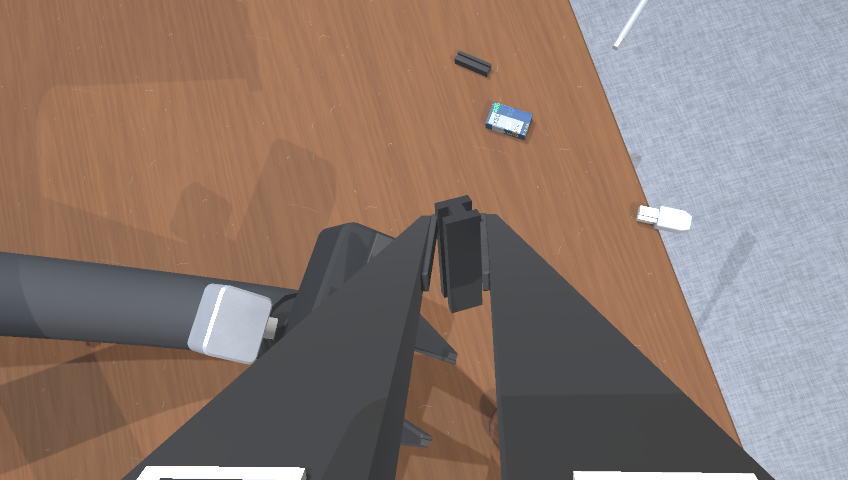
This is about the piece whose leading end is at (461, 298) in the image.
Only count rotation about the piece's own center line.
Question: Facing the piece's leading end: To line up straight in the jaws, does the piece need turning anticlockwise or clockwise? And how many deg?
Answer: Anticlockwise, 20 degrees

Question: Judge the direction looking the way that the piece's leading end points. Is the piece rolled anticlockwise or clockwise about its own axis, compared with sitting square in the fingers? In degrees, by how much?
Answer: Anticlockwise, 20 degrees

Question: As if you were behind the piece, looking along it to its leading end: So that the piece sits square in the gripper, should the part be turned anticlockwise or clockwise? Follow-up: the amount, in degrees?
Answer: Clockwise, 20 degrees

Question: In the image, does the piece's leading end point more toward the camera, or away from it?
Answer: Away

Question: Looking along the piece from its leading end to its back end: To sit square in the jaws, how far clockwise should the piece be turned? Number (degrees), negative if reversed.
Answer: -20
